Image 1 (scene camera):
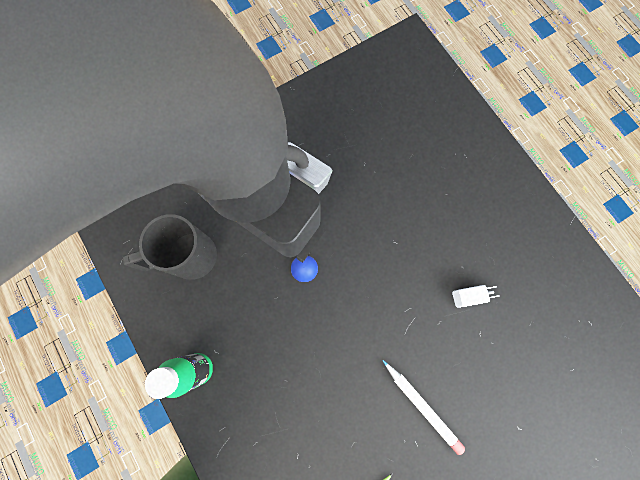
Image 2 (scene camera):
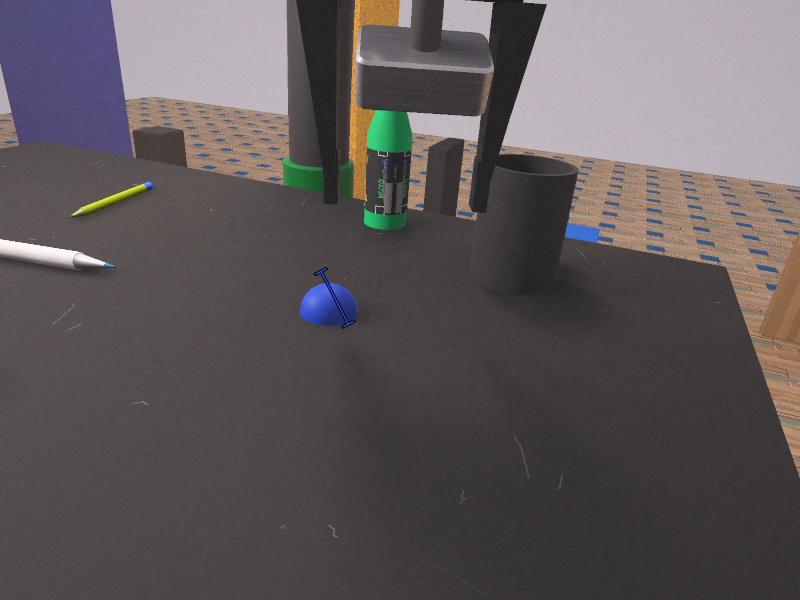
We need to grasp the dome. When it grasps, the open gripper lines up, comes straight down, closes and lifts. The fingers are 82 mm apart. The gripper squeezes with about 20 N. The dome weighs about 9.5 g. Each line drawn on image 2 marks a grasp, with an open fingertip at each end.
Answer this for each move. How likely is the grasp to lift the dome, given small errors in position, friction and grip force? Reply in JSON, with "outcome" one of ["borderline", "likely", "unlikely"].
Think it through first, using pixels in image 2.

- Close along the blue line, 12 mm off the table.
Open fingertips: [321, 271] and [348, 324]
Way in: clear.
The fingers overlap it by 7 mm from their tips.
They meet a corner or a slope.
That's too steep for friction to hold.
Answer: {"outcome": "unlikely"}
